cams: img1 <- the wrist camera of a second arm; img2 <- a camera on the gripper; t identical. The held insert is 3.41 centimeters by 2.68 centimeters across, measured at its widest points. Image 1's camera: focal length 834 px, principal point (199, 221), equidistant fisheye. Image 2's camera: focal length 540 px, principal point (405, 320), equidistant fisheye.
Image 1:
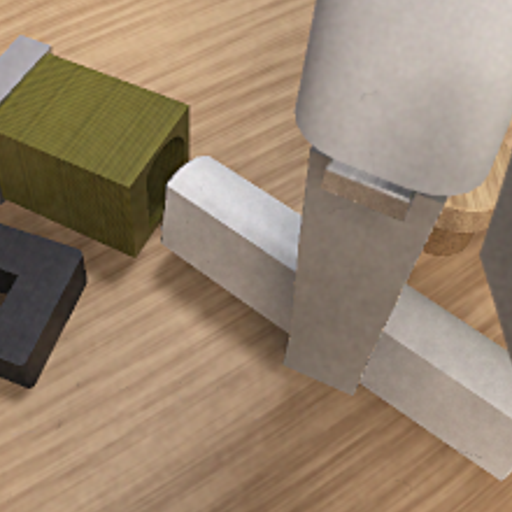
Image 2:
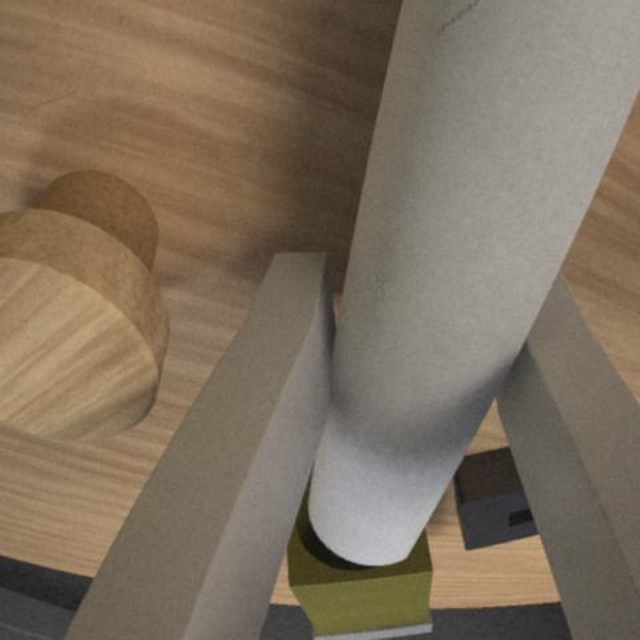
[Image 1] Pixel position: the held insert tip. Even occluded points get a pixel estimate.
(181, 198)

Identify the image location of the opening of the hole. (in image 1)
(162, 183)

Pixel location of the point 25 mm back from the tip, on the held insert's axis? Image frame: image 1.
(240, 238)

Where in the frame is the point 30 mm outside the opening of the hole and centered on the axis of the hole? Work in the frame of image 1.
(241, 216)

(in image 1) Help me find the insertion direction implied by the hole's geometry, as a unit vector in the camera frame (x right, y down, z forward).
[-0.89, -0.38, 0.26]

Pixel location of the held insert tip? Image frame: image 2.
(370, 509)

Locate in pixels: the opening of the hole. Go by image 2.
(353, 516)

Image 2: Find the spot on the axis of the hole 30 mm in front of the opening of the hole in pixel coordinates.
(344, 465)

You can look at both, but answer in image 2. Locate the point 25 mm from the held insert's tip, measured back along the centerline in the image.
(387, 462)

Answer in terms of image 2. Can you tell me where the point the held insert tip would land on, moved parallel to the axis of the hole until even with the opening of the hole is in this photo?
(372, 524)

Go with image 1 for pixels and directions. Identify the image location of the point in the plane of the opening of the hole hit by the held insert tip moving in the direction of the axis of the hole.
(154, 187)

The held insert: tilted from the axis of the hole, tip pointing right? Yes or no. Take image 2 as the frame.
no

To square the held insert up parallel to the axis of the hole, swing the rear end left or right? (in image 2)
left

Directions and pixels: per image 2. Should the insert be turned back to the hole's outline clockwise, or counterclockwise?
counterclockwise

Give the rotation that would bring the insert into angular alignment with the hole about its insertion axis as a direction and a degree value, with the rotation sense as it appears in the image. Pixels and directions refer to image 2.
anticlockwise 8.4 deg

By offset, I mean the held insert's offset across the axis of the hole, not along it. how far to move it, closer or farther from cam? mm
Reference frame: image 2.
farther, 3 mm

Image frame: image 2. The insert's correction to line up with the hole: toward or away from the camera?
Away

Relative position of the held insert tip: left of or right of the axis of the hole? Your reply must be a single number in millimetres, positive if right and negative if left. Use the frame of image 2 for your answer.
5

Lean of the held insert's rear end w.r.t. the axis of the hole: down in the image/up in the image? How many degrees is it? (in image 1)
10.4° down

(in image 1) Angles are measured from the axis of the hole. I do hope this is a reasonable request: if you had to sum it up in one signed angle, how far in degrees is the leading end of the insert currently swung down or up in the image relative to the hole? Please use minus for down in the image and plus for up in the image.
+10.4°

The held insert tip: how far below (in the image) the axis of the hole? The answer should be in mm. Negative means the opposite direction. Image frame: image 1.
2
